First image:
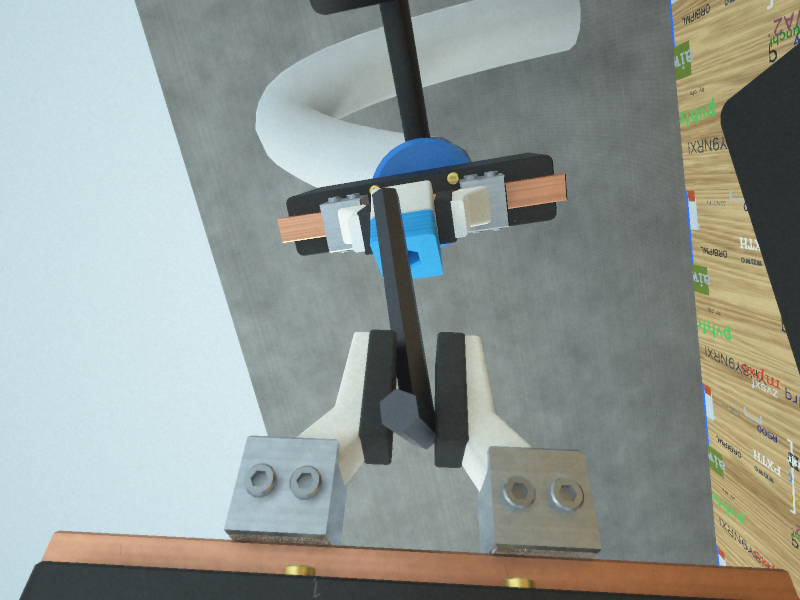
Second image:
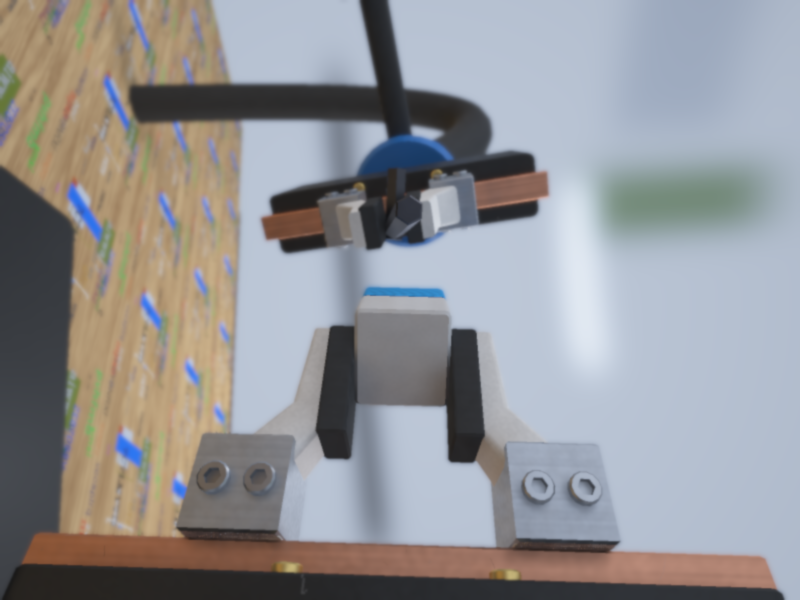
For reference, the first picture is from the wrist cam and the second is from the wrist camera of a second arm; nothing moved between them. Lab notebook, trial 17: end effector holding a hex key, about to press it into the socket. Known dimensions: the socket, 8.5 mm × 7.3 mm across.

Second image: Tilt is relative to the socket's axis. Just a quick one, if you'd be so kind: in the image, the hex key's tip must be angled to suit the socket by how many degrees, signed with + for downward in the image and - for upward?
+9°
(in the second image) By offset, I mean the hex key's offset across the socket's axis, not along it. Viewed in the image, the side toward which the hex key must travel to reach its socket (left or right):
Left
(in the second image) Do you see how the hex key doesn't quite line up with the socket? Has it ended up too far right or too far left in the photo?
It's ended up too far right.
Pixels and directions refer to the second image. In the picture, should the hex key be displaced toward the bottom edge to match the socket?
Yes
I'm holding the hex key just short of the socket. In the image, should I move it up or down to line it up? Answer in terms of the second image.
down
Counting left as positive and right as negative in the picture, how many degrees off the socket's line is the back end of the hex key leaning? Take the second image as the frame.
5°
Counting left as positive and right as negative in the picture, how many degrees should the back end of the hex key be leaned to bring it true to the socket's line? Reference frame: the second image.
-5°
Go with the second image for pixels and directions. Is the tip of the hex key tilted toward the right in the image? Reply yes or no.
yes
